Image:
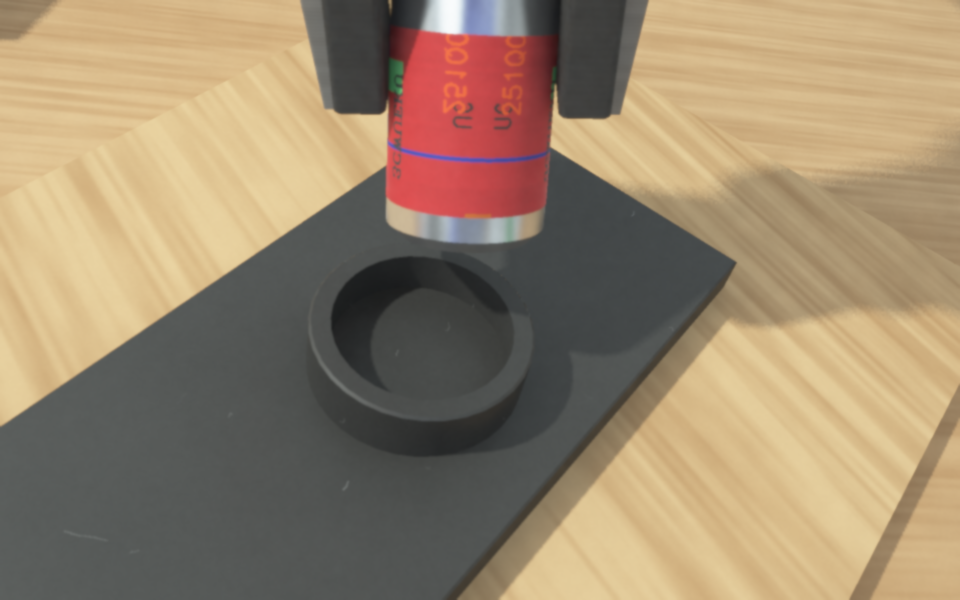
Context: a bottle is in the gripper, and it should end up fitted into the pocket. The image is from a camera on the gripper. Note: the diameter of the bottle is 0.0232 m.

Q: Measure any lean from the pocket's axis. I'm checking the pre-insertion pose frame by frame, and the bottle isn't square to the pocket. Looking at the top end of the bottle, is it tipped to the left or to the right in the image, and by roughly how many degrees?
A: To the left, about 9°
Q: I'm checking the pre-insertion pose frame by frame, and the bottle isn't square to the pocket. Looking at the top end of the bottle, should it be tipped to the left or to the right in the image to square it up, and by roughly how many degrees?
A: To the right, about 9°
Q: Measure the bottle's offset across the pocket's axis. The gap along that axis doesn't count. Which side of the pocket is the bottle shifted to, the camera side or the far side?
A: The far side, 9 mm.
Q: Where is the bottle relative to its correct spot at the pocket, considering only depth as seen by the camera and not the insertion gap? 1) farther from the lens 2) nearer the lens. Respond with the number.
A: 1
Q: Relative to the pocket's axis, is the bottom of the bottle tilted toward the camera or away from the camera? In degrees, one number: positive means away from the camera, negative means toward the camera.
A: -28
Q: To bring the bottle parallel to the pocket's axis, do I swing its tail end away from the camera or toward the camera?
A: Toward
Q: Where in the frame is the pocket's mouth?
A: (423, 323)
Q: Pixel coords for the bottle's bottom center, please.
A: (464, 233)
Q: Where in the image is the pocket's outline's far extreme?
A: (438, 258)
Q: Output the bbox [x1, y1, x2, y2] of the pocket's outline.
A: [331, 256, 514, 399]
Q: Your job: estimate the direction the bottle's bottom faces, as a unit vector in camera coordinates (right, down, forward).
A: [-0.05, 0.94, 0.34]
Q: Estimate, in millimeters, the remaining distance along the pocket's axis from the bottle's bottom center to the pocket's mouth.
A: 11 mm
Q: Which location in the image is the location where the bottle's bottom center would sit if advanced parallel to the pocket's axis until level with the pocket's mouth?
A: (453, 283)
